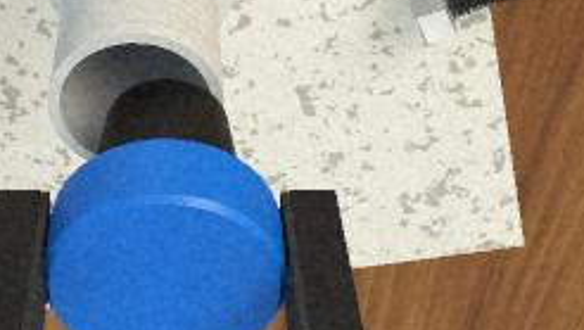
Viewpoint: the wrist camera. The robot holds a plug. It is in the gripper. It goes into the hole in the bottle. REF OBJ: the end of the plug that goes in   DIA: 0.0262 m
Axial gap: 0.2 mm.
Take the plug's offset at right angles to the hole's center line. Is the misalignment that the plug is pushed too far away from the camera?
Yes
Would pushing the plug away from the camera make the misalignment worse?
Yes
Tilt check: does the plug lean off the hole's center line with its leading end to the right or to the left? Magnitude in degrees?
0°
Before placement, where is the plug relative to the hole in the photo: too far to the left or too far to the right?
It's too far to the right.
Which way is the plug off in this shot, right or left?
It's off to the right.
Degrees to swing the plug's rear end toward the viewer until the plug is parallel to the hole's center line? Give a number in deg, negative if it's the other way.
0
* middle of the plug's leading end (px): (167, 128)
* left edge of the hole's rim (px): (59, 104)
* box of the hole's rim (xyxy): [59, 43, 212, 164]
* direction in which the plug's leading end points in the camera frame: [0.01, -0.58, 0.82]
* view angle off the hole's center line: 38°
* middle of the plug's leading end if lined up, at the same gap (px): (135, 107)
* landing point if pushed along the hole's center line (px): (167, 127)
